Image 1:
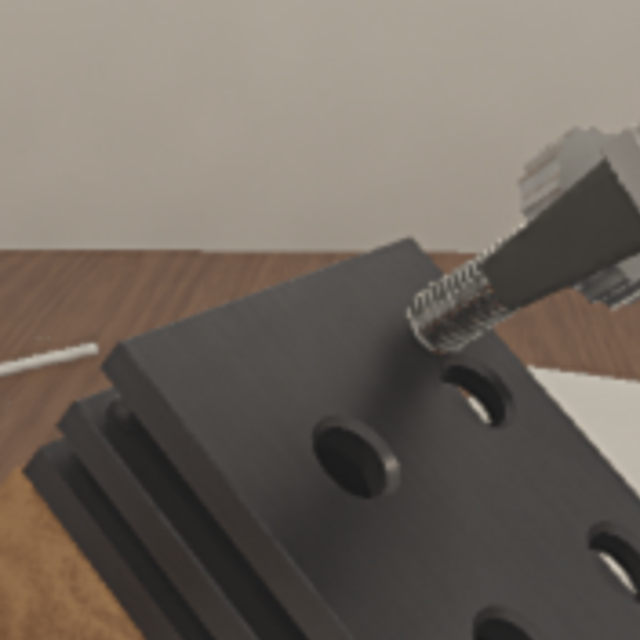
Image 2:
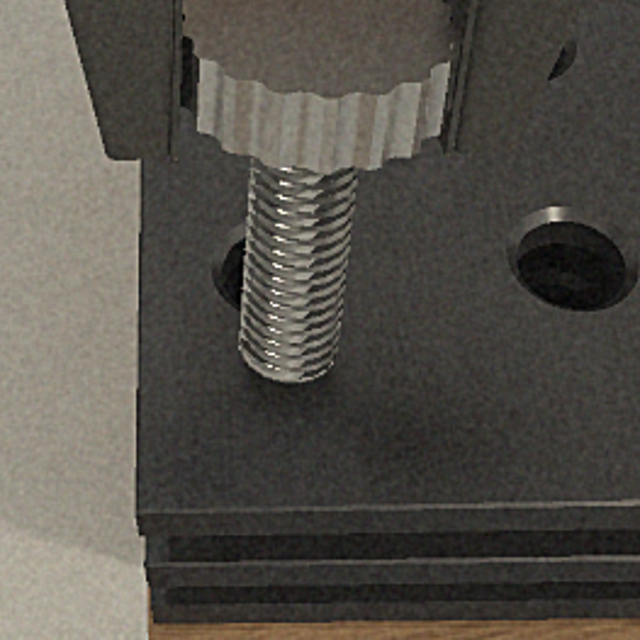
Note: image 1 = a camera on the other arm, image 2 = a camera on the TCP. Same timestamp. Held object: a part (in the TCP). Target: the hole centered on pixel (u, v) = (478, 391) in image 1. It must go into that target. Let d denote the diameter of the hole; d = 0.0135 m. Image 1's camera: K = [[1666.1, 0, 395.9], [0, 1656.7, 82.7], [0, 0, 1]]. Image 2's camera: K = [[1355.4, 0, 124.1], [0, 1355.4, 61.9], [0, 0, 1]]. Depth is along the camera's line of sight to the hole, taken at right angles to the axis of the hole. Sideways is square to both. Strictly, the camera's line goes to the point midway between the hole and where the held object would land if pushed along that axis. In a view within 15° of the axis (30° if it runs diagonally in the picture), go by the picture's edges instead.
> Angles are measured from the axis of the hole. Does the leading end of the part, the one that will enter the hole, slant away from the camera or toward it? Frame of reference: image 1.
away
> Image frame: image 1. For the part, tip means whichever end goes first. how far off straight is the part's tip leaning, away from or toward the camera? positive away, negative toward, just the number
+7°
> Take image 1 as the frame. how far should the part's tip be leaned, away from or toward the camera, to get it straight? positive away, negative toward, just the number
-7°
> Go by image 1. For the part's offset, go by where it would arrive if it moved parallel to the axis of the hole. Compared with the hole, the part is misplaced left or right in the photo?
Left
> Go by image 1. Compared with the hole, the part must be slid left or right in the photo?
Right
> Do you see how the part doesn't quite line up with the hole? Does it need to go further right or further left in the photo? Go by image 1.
It needs to go further right.
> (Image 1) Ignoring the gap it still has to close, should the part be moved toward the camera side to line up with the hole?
Yes
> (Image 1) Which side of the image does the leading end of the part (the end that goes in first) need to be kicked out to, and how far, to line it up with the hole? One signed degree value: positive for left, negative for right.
-13°
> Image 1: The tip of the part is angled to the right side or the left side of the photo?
It is angled to the left side.
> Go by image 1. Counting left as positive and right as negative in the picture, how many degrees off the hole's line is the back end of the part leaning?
-13°
